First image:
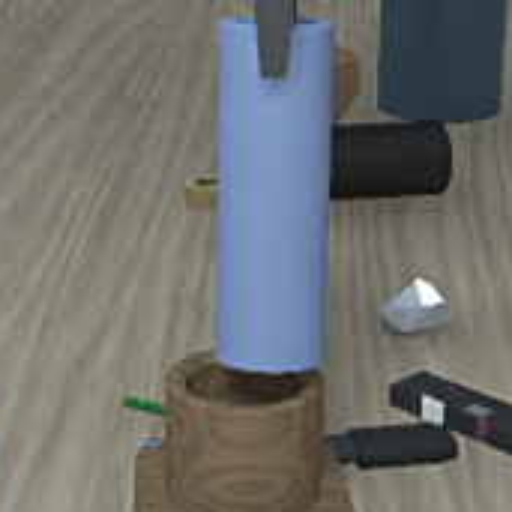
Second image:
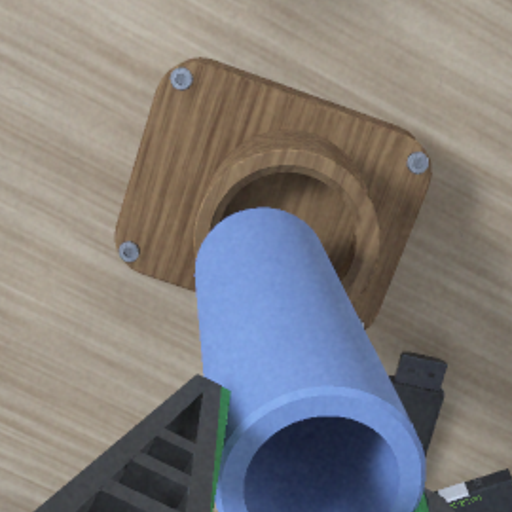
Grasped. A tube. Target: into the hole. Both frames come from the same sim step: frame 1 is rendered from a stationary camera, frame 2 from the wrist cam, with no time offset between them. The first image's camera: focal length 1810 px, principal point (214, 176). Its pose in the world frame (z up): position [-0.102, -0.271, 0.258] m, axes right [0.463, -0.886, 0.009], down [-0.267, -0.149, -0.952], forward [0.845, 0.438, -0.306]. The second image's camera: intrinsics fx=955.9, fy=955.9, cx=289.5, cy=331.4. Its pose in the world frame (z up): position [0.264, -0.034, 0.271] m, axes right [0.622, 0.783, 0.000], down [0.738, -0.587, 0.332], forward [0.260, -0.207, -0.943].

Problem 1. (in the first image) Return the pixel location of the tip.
(269, 356)

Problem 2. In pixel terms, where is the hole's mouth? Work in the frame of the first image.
(244, 377)

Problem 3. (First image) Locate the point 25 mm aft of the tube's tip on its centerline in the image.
(271, 266)

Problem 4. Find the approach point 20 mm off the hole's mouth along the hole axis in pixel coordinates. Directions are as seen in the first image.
(245, 309)

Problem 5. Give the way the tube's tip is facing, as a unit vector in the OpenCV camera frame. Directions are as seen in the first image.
[-0.01, 0.98, 0.18]

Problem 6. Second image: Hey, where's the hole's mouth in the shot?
(287, 243)

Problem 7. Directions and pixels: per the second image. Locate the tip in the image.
(261, 272)

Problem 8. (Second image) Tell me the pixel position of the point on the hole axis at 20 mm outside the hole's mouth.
(286, 266)

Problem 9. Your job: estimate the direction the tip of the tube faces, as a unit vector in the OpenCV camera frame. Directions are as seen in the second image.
[-0.12, -0.39, 0.91]

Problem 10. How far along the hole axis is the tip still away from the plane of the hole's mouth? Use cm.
0.78 cm

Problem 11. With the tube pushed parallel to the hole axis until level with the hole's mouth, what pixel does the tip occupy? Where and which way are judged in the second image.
(262, 263)

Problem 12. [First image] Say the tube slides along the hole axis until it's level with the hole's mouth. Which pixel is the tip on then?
(269, 382)

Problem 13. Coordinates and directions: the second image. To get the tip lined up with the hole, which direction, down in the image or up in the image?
up

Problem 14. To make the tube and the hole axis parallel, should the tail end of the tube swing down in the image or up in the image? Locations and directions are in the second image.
up

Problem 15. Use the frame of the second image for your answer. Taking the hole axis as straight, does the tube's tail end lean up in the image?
no

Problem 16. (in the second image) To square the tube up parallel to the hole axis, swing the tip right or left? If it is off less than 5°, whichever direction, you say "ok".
right

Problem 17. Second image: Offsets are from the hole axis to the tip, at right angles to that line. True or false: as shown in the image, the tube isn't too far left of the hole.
False

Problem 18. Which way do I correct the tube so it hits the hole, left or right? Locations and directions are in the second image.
right

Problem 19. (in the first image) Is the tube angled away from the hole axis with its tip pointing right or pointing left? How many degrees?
0°
